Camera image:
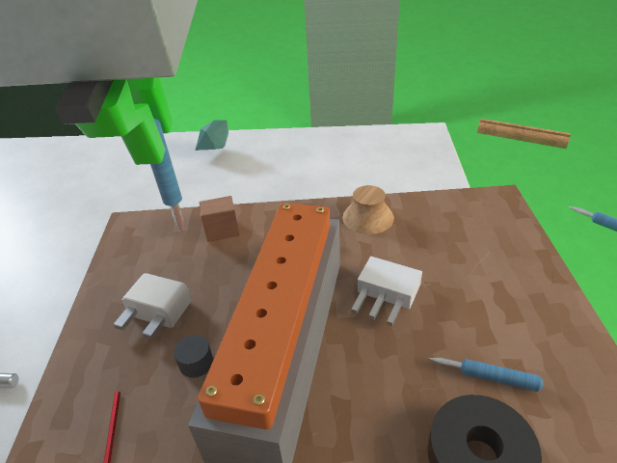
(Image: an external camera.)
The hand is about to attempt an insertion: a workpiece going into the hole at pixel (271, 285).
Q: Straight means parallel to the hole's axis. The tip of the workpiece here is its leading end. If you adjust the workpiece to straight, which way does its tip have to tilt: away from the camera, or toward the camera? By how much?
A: Toward the camera, 2.6 degrees
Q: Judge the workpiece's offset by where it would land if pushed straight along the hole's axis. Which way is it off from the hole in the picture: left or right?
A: Left
